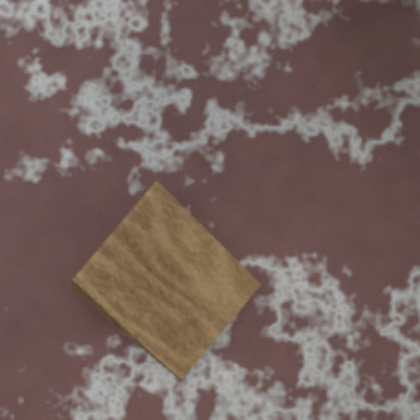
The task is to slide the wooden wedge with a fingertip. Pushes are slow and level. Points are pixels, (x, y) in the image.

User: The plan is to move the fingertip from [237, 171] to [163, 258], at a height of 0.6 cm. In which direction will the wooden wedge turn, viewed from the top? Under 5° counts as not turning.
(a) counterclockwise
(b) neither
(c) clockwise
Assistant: b
